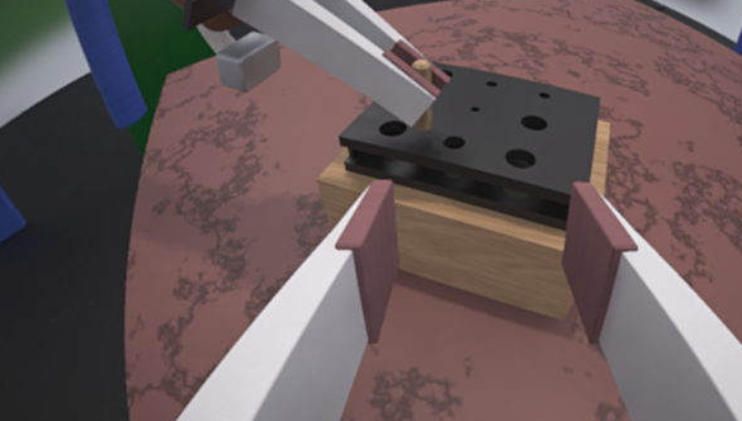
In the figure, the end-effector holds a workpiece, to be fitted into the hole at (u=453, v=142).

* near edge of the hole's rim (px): (454, 148)
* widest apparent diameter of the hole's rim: 22 px
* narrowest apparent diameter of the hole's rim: 13 px
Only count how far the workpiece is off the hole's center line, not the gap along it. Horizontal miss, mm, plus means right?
-16.0 mm
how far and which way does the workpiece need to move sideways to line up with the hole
16.0 mm right
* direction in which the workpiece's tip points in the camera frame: [-0.02, 0.68, 0.73]
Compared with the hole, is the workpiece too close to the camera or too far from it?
Too far
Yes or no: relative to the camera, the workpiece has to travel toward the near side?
Yes
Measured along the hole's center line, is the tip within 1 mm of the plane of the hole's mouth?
no
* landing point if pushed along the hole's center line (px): (423, 136)
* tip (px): (423, 128)
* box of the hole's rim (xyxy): [443, 135, 464, 148]
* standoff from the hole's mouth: 5.1 mm
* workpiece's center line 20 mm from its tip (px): (422, 95)
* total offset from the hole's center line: 17.0 mm
